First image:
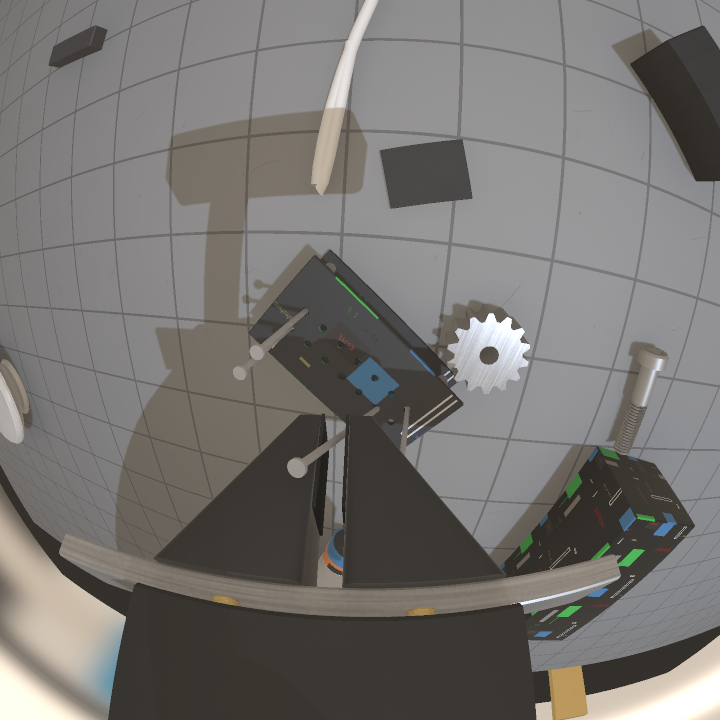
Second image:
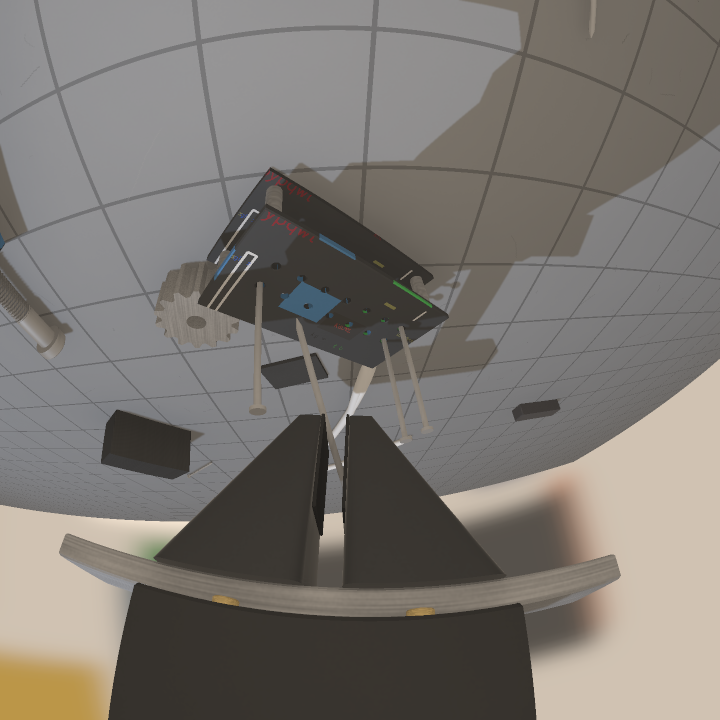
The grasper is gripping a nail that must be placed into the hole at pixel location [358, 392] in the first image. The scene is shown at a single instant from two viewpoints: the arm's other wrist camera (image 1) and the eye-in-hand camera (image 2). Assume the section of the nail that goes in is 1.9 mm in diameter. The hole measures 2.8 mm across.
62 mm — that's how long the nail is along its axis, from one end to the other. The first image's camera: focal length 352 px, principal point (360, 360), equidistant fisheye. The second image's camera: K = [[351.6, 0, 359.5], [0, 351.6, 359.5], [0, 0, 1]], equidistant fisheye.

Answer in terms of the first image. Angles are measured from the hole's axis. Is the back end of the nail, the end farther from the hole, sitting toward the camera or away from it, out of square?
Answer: Toward the camera
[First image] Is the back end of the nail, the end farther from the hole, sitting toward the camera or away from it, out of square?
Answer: Toward the camera
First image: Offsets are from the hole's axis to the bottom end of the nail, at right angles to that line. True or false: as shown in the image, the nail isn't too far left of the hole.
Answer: True
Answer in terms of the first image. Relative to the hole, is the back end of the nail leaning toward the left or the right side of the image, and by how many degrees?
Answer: Toward the left side, 13 degrees
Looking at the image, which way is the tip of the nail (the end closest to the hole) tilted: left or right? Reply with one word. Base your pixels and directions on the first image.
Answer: right
